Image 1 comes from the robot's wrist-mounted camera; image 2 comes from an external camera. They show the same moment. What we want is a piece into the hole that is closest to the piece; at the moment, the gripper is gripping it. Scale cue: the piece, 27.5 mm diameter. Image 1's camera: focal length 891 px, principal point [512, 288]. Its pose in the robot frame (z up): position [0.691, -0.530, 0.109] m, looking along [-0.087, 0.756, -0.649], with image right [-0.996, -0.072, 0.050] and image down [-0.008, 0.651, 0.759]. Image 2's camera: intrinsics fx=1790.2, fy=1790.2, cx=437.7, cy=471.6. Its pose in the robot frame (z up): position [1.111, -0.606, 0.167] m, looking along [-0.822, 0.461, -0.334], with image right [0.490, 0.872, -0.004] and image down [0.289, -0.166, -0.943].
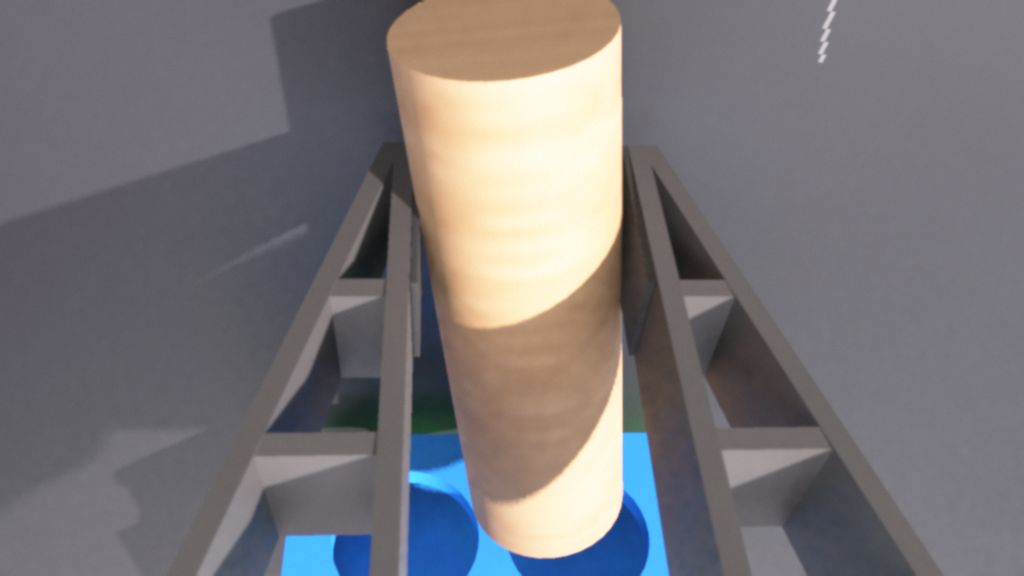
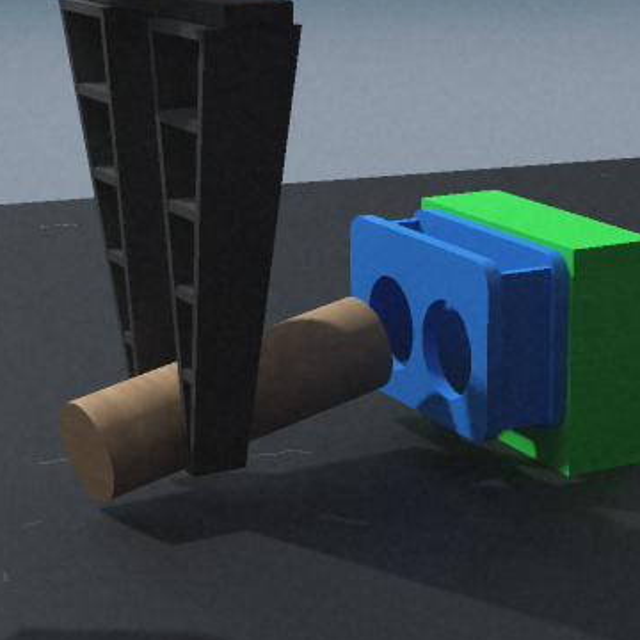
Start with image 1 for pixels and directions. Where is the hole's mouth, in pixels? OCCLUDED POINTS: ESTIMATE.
[577, 534]
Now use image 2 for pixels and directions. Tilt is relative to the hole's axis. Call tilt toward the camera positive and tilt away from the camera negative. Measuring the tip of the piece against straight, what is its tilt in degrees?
-5°
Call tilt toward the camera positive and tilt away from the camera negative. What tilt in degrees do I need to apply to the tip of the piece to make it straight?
+5°
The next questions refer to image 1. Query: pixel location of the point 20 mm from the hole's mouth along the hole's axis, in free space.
[592, 483]
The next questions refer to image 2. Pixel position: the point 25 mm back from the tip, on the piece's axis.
[291, 371]
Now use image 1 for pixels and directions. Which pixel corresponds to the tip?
[546, 491]
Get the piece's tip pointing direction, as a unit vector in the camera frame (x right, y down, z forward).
[0.08, 0.76, 0.65]
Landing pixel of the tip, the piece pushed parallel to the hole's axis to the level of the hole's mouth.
[539, 522]
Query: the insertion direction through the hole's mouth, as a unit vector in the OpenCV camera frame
[-0.07, 0.65, 0.76]
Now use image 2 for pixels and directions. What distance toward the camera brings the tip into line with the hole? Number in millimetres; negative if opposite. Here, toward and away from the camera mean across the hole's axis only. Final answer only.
-6.1
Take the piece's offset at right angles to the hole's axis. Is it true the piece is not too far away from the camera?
Yes
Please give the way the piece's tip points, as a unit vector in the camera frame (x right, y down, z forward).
[0.78, -0.35, 0.52]
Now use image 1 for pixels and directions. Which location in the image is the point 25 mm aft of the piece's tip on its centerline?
[537, 398]
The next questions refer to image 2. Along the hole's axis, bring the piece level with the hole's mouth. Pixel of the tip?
[402, 337]
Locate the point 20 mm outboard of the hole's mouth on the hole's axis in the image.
[328, 332]
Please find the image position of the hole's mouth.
[390, 323]
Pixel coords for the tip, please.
[363, 342]
